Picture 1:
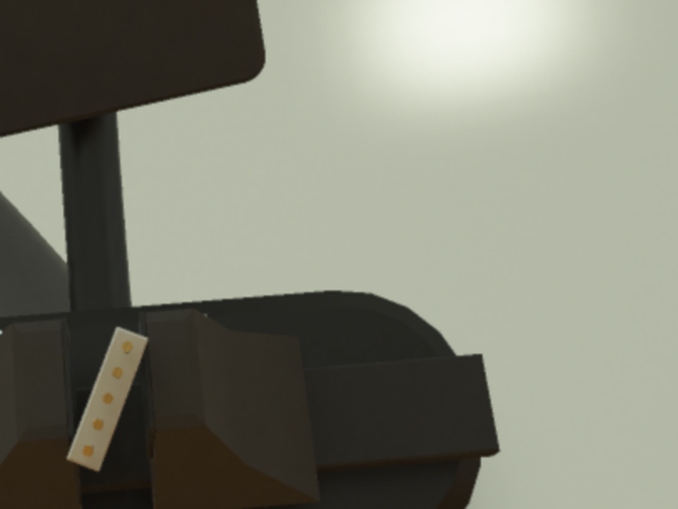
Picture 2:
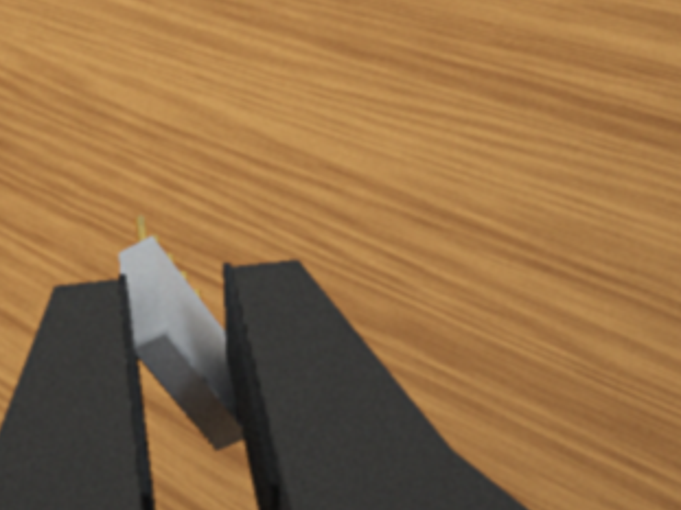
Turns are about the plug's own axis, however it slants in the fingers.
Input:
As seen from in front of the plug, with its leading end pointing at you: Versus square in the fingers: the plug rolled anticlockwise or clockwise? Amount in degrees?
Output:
25.3° clockwise
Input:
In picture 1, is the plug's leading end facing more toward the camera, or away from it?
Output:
toward
